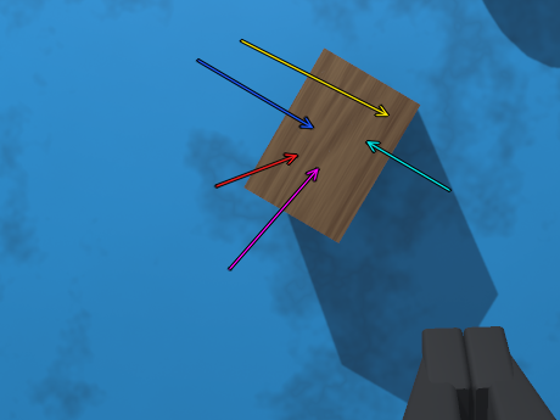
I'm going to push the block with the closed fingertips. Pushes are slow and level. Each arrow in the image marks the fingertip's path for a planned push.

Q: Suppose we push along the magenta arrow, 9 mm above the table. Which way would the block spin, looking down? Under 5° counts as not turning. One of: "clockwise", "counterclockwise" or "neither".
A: neither
